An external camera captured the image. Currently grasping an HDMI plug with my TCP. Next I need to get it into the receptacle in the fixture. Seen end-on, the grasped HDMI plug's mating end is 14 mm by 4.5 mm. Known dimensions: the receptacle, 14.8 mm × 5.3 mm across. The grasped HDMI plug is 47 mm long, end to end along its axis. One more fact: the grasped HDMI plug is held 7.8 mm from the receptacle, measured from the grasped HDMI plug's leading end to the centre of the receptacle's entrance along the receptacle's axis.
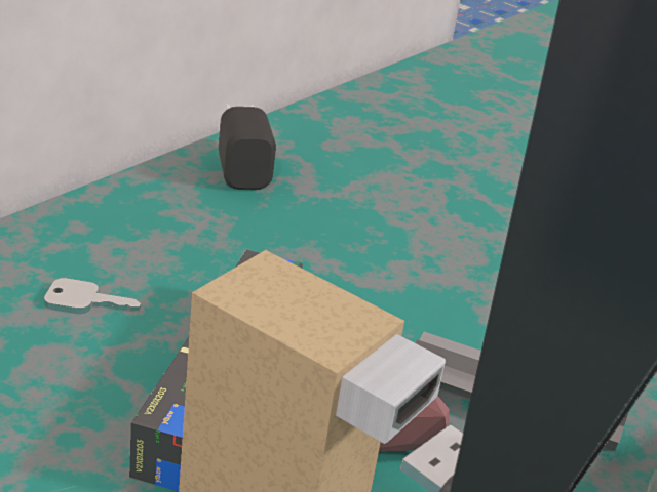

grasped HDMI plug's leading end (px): [424, 449]
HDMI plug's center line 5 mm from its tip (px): [445, 465]

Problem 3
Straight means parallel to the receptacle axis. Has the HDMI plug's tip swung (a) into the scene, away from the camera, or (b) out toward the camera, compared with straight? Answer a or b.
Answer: a

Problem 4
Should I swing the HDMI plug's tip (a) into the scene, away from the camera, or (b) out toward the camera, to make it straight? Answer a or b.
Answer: b
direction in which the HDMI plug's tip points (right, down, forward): [-0.73, -0.47, 0.50]

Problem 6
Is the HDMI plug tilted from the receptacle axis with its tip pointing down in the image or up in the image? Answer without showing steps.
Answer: up

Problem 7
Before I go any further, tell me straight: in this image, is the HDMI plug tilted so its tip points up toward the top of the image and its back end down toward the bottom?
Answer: Yes
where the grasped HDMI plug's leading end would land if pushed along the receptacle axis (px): [388, 429]

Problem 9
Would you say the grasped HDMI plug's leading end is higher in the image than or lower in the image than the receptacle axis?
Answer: lower

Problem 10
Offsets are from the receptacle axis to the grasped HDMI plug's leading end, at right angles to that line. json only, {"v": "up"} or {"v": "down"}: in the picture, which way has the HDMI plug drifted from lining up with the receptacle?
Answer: {"v": "down"}
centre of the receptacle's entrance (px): [416, 401]
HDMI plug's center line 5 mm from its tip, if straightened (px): [447, 463]

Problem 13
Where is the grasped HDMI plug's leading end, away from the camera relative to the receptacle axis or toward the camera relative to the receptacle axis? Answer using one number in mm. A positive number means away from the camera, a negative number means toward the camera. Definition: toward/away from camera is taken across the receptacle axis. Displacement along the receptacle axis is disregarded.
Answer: -7

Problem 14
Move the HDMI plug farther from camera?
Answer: Yes
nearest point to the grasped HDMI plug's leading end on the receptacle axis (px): [451, 420]
